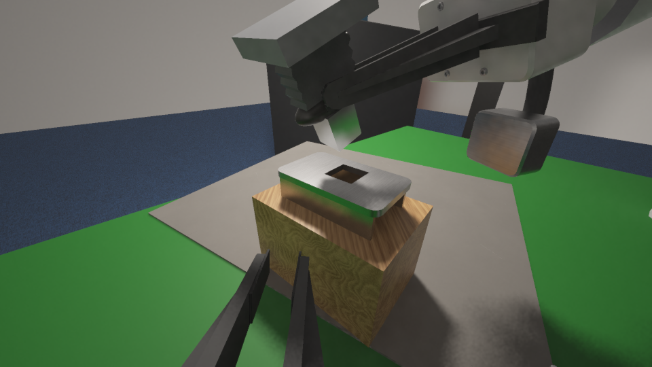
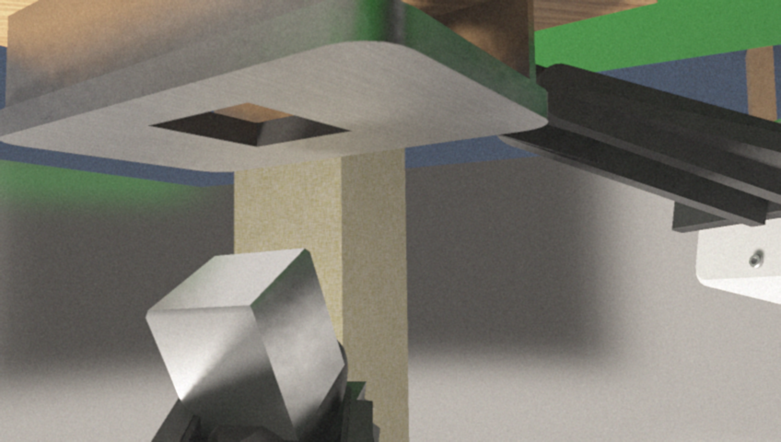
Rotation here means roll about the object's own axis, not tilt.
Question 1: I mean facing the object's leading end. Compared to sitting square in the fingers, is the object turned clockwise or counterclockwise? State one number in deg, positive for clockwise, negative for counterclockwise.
19

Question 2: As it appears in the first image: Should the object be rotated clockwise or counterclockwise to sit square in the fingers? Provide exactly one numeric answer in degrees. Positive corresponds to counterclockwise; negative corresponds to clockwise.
-19
